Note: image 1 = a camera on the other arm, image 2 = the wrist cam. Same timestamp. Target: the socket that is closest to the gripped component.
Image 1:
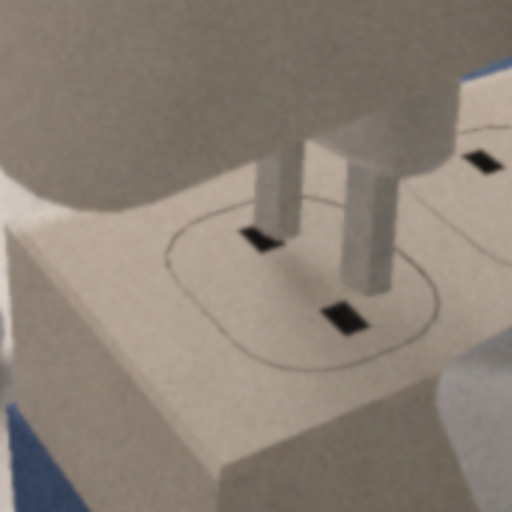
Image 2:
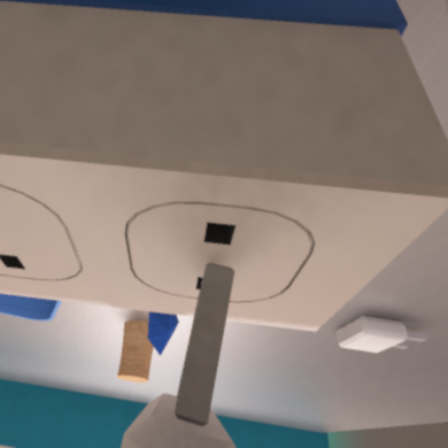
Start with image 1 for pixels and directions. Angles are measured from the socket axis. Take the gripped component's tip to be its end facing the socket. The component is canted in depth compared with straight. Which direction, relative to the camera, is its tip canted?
Toward the camera
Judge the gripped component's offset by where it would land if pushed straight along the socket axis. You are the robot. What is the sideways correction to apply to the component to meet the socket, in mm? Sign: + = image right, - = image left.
-2.3 mm
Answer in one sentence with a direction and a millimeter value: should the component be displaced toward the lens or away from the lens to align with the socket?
It should be displaced 3.2 mm away from the lens.
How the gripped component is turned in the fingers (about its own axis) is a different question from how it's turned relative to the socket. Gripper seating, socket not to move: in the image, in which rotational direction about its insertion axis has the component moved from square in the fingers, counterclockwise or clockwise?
Counterclockwise
